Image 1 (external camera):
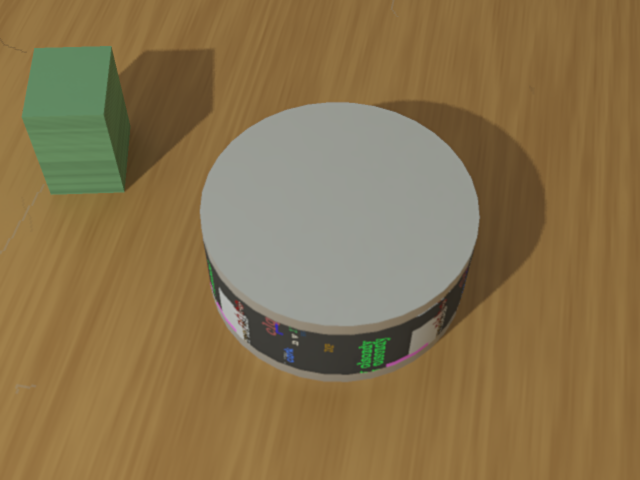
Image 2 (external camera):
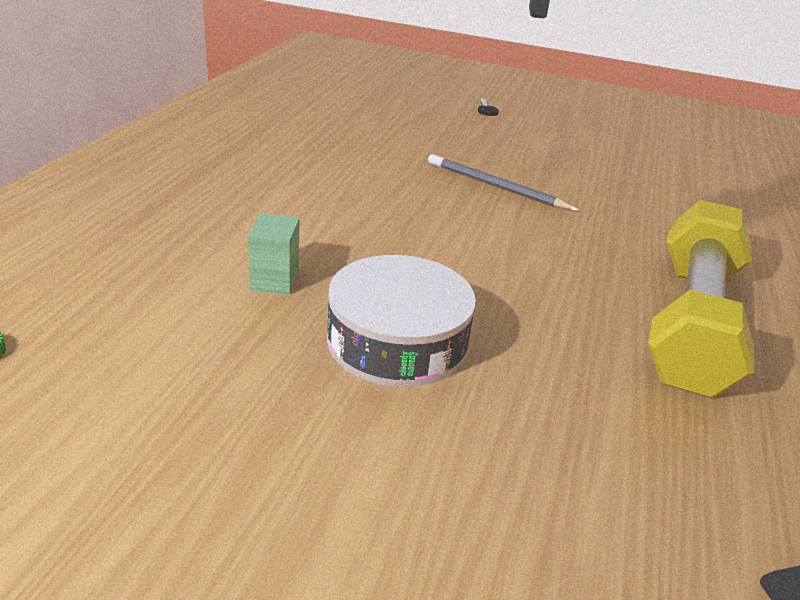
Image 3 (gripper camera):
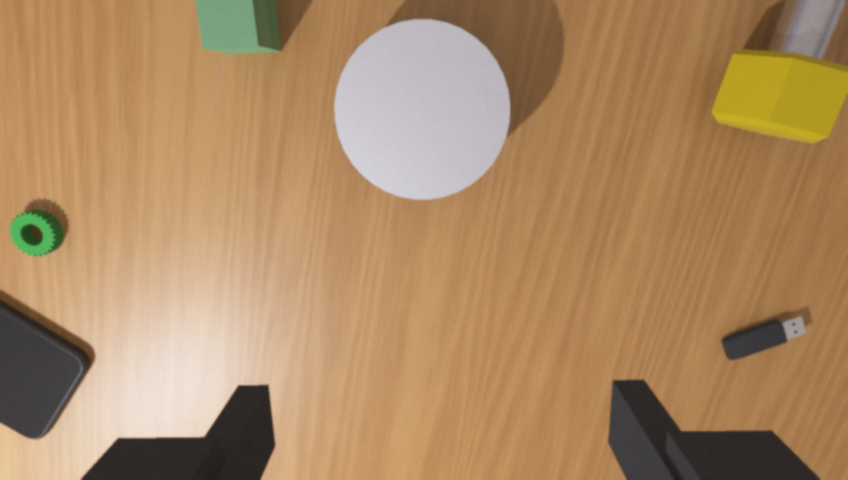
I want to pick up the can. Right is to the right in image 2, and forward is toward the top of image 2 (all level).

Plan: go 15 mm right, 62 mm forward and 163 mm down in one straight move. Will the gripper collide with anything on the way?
No
